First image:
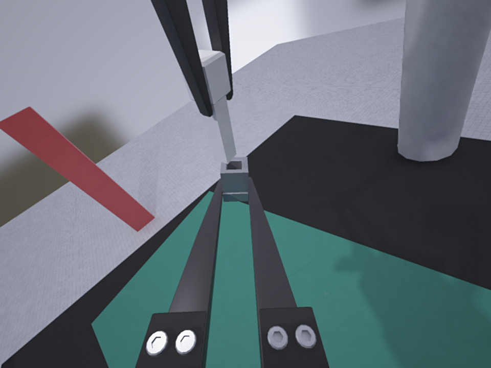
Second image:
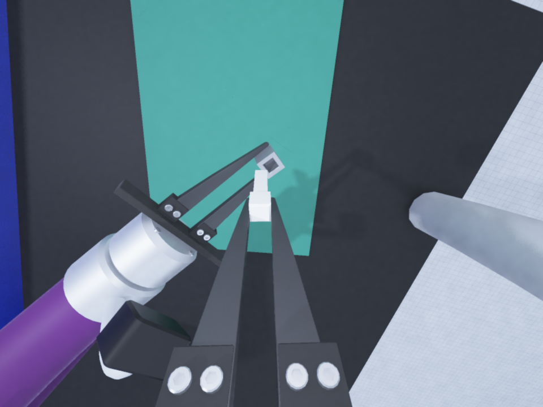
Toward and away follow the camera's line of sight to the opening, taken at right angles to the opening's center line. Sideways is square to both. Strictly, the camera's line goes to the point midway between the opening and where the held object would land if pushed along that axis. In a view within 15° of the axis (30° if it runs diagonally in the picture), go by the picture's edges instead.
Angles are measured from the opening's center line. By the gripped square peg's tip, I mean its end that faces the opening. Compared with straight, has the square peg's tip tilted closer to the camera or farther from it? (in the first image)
Farther from the camera.
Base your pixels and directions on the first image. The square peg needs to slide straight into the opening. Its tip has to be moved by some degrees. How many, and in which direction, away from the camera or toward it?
8.2 degrees, toward the camera.
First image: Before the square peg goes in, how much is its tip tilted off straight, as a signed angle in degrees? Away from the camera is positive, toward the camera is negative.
+8.2°
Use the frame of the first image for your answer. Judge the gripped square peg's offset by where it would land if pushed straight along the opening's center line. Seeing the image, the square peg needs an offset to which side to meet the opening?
The right
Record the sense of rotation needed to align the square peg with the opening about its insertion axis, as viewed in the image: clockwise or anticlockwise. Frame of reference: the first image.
anticlockwise
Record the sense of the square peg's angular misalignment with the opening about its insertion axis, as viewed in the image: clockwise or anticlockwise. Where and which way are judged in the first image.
clockwise
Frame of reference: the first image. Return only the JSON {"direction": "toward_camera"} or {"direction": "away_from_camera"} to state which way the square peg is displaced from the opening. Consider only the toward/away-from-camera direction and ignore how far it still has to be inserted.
{"direction": "toward_camera"}
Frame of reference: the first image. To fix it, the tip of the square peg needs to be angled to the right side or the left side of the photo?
It needs to be angled to the left side.
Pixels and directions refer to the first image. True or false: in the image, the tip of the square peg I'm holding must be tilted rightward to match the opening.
False
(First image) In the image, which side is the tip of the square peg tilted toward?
Right
